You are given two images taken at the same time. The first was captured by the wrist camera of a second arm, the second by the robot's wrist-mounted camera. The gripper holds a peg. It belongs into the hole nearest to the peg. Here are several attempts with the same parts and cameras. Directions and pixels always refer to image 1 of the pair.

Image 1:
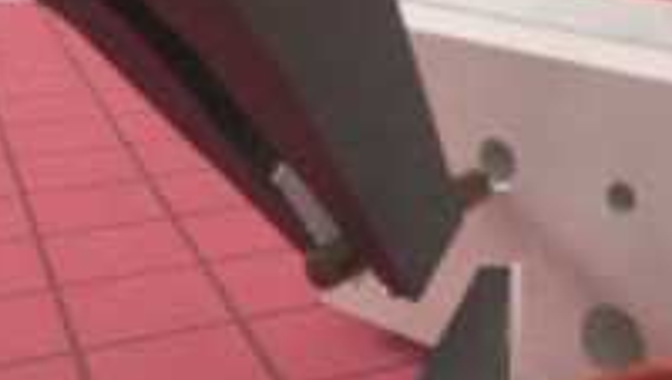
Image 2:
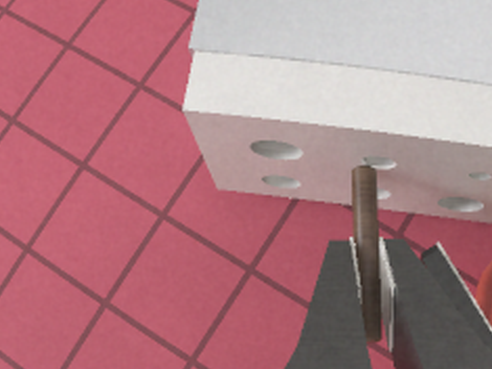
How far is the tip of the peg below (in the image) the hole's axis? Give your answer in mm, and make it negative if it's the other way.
2.0
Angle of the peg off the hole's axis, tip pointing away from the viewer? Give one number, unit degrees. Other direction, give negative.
7
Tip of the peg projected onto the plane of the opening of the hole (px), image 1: x=480, y=183

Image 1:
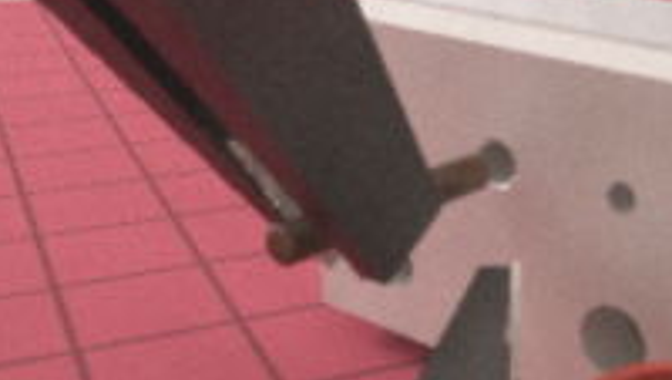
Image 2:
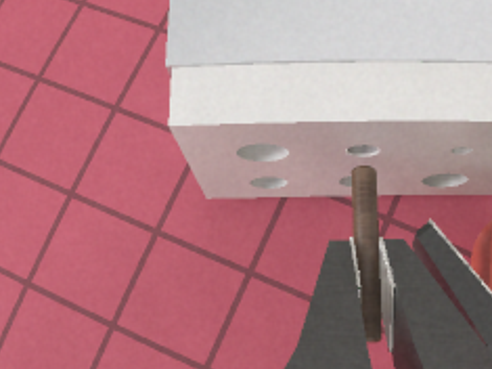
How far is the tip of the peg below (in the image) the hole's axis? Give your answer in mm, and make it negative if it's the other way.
0.0
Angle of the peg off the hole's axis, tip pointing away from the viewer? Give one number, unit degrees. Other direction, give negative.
0
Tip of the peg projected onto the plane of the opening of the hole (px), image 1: x=496, y=163

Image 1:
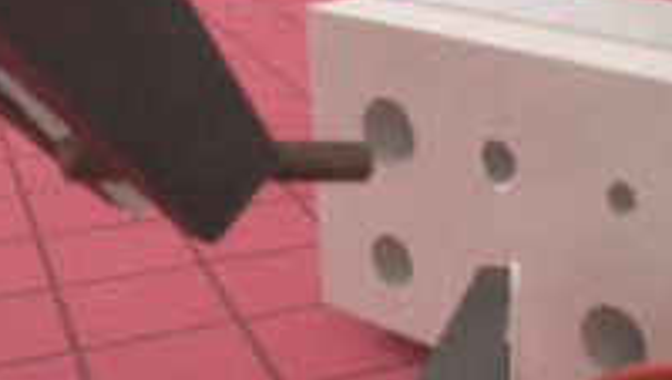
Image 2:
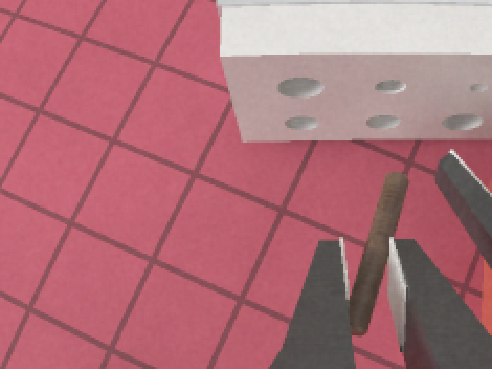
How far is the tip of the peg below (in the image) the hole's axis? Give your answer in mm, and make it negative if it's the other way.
-6.3
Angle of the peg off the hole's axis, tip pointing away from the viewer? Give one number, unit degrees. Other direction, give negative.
-11
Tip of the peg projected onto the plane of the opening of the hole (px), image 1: x=494, y=119

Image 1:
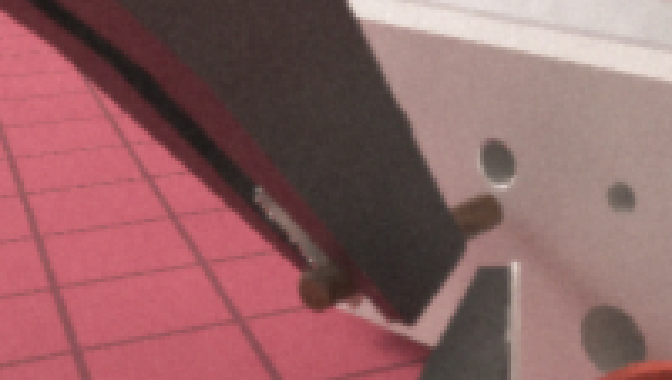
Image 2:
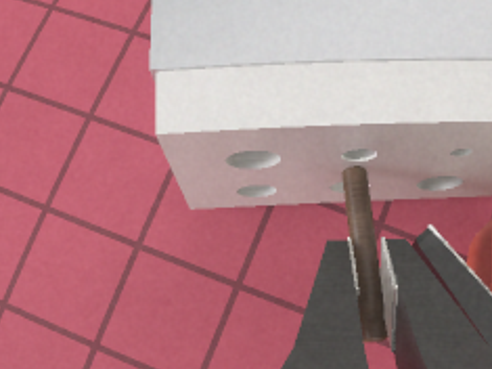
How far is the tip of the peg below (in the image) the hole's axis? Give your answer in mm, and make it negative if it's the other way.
6.2
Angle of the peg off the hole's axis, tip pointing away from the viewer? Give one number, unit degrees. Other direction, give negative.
2
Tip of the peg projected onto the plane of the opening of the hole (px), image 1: x=493, y=208

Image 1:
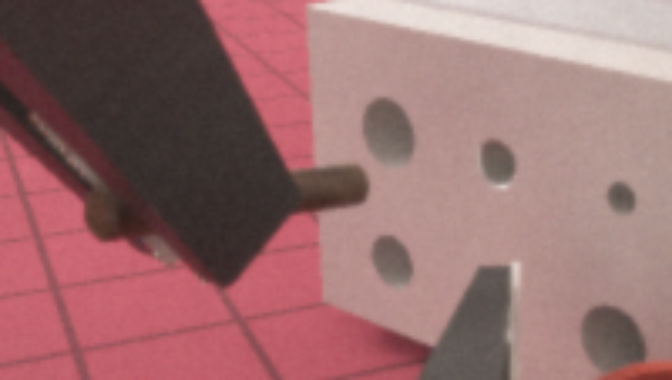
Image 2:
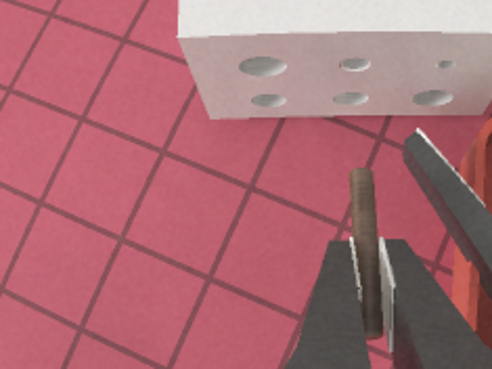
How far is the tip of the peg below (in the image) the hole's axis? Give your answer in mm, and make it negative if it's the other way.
-4.0
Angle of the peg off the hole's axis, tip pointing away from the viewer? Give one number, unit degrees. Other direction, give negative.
5
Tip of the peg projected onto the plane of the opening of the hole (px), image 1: x=496, y=134
